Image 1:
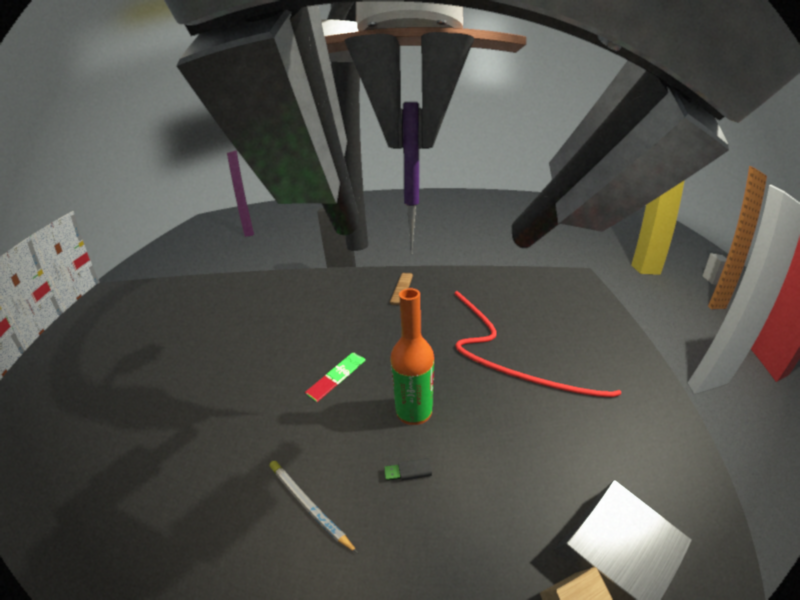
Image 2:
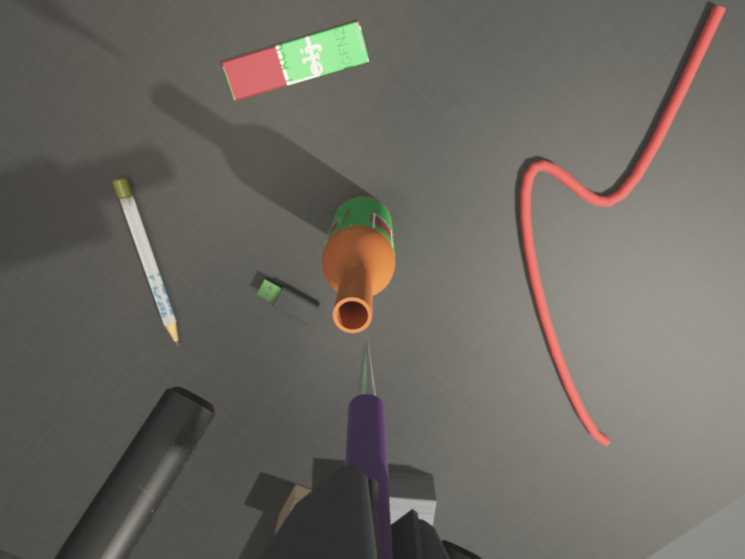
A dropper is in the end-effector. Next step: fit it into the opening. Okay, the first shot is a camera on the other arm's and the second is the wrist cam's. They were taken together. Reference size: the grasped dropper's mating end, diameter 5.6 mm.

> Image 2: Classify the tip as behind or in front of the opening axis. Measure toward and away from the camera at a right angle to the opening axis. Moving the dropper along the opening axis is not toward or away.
in front
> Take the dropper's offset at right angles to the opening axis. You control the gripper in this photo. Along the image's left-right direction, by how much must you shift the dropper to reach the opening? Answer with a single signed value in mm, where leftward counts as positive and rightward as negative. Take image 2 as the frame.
+5 mm
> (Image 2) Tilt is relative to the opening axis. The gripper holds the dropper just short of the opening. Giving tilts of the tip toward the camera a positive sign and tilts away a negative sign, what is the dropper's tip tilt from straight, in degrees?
+2°
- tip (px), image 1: (411, 254)
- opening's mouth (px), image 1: (409, 293)
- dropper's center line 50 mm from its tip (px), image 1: (411, 179)
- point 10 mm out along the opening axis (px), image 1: (408, 281)
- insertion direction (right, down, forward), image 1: [0.05, 0.84, 0.54]
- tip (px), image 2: (366, 341)
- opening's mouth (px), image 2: (352, 315)
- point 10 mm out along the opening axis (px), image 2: (351, 327)
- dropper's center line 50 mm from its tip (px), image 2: (366, 448)
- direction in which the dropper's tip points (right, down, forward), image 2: [-0.01, -0.38, 0.92]
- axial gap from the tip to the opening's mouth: 27 mm
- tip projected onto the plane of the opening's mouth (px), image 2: (367, 307)
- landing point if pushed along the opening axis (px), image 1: (412, 289)
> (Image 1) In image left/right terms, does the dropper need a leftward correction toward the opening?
Yes
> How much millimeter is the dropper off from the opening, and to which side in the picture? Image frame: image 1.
2 mm to the right
